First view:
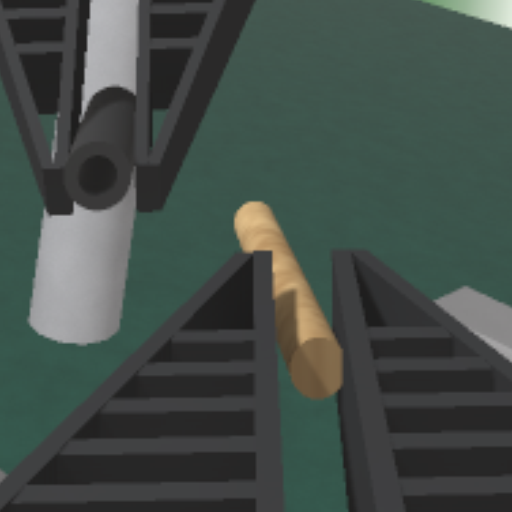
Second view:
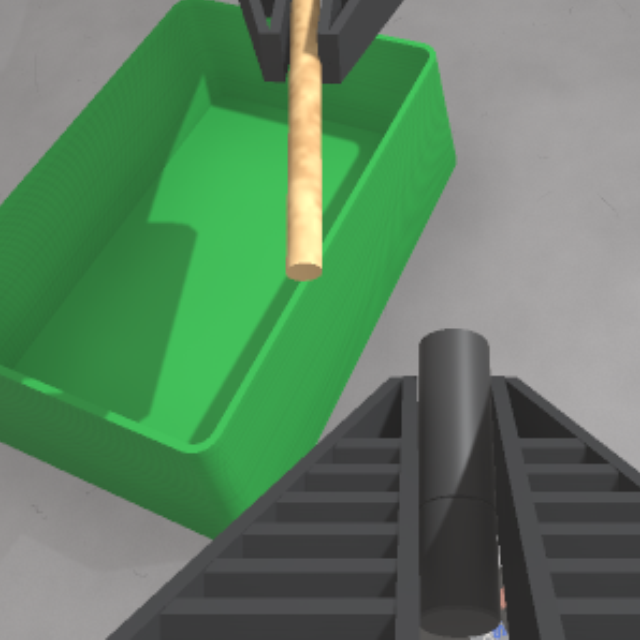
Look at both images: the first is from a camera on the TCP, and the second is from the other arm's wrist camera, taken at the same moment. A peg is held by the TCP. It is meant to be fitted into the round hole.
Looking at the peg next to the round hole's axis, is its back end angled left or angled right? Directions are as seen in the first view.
Right

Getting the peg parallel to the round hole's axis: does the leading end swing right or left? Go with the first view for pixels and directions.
Right

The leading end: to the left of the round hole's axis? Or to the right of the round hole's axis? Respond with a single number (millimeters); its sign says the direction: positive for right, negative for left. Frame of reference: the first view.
19

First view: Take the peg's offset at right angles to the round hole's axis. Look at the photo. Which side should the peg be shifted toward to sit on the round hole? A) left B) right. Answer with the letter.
A

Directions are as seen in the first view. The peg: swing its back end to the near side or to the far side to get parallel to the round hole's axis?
Far side

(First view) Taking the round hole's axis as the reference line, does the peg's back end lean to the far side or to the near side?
Near side
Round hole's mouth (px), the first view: x=97, y=175
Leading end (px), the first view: x=254, y=222
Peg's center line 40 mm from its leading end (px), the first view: x=306, y=341
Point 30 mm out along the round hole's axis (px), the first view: x=72, y=268
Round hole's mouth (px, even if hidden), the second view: x=454, y=346
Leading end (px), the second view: x=304, y=272
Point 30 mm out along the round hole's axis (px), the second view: x=450, y=141
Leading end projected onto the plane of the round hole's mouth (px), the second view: x=295, y=355
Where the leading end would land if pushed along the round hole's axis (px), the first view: x=251, y=191
